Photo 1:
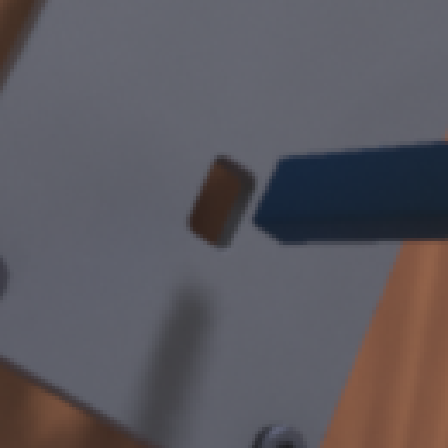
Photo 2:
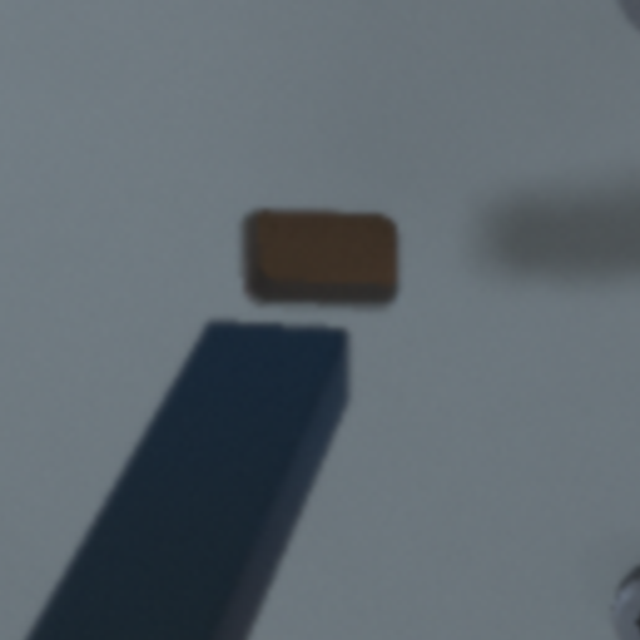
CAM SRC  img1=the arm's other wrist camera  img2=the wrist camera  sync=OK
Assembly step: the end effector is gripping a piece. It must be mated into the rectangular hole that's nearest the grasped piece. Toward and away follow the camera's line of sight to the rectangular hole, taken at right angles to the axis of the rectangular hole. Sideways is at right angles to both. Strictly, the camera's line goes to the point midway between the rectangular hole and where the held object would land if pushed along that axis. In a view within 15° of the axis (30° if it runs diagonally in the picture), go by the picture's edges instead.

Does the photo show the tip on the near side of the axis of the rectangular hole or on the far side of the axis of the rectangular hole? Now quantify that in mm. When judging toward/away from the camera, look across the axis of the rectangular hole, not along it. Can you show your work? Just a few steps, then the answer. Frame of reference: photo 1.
Photo 1: tip at (283, 200), rectangular hole at (223, 203)
Photo 2: tip at (277, 363), rectangular hole at (321, 260)
Let g be the gap along the axis, d the offset away from photo 1's camera, and s the offset downward in photo 1
s ≈ 0.0 mm
In photo 1 it looks 6.0 mm out along the axis: 0.56 g + 0.83 d = 6.0
In photo 2 it looks 5.9 mm out along the axis: 0.49 g - 0.47 d - 0.73 s = 5.9
Solving: g = 11.5 mm, d = -0.5 mm
Answer: 0.5 mm to the near side
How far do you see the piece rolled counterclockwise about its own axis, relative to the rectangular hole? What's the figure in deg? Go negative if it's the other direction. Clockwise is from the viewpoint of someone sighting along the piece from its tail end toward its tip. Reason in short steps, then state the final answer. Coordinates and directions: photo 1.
Across its tip, its midline runs from (267, 234) to (298, 166)
Matched to the rectangular hole, that would run from (268, 235) to (298, 166)
So it's rolled about 1° clockwise
Answer: -1
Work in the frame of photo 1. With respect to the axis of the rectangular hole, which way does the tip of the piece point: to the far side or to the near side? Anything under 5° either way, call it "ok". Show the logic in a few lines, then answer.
Tip at (283, 200)
20 mm back along its center line: (412, 192)
If it were straight, that would be at (414, 193)
The difference has a component of 1.9 px to the near side
At about 8.49 px/mm, that's 1.9 / 8.49 = 0.2 mm
Its tail end leans asin(0.2 / 20) = 1° that way, so its tip points to the far side
Answer: ok
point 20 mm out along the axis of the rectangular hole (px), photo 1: (340, 197)
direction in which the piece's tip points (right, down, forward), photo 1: [-0.53, 0.05, 0.85]
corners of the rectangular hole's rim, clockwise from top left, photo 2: (243, 210), (397, 216), (399, 308), (247, 303)
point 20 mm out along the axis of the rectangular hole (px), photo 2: (228, 440)
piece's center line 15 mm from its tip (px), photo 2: (197, 523)
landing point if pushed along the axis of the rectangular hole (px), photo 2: (326, 267)
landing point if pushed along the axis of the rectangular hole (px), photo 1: (219, 203)
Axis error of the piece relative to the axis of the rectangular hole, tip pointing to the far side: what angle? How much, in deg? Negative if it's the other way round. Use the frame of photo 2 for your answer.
-1
